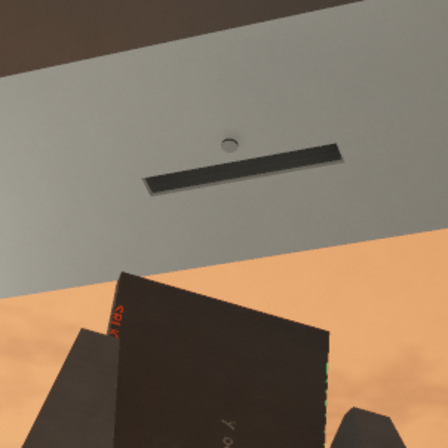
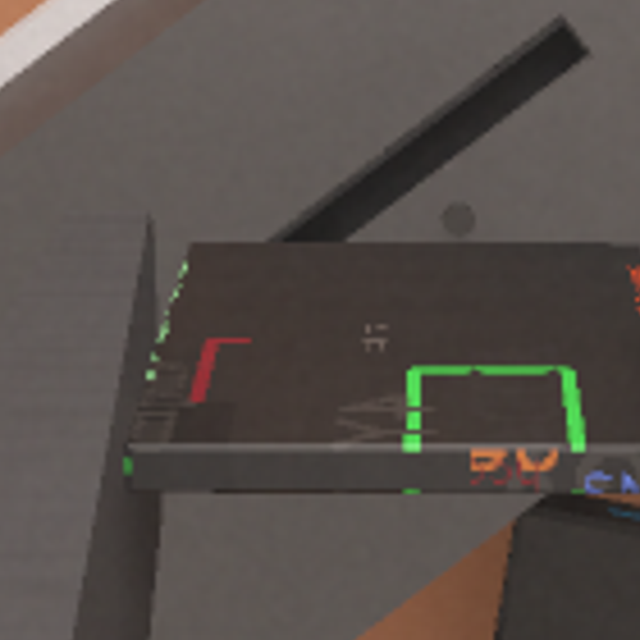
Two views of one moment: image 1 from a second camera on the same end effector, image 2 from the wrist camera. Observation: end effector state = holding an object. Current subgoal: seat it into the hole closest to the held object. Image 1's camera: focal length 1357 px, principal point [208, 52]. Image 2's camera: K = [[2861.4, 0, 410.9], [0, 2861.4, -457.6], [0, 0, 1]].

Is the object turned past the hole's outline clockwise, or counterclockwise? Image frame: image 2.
clockwise

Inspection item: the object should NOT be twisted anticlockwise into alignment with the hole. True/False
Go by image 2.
False

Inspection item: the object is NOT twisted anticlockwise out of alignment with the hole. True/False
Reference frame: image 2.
True
